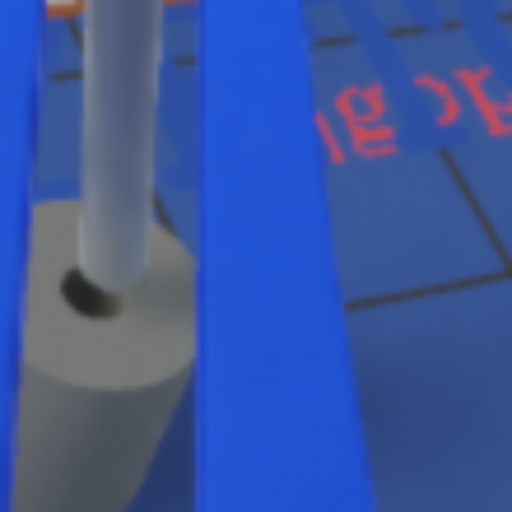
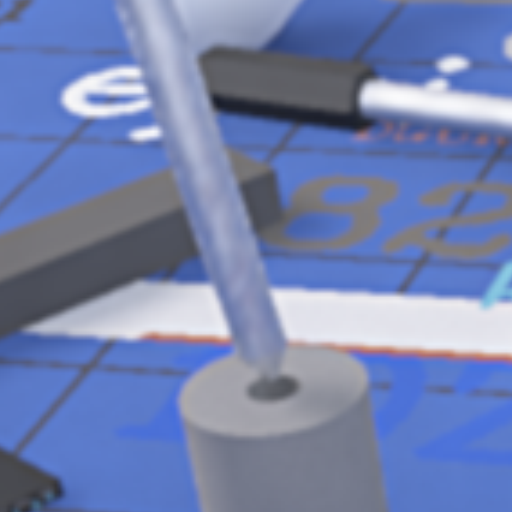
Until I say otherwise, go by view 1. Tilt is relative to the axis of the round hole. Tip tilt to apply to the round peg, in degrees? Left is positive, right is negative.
+12°

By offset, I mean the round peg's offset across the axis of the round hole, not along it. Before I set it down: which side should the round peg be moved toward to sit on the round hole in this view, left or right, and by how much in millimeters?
Left, 1.1 millimeters

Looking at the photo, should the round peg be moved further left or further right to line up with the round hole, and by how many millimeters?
Further left, 1.1 mm
